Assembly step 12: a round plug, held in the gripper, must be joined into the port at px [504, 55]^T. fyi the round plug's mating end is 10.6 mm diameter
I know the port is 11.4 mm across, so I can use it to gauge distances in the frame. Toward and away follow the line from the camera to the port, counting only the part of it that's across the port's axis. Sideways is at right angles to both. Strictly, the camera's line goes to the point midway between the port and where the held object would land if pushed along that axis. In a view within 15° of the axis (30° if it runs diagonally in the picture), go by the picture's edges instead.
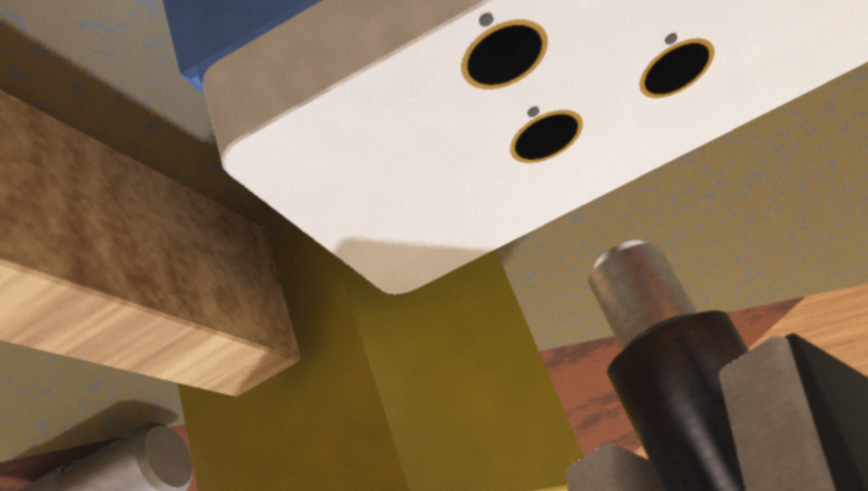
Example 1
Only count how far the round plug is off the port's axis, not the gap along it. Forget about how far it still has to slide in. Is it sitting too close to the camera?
No
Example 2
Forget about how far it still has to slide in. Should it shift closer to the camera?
Yes
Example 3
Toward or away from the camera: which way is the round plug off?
Away from the camera
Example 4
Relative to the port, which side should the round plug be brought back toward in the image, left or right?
Left
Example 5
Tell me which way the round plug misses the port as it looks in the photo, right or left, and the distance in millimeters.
Right, 2 millimeters
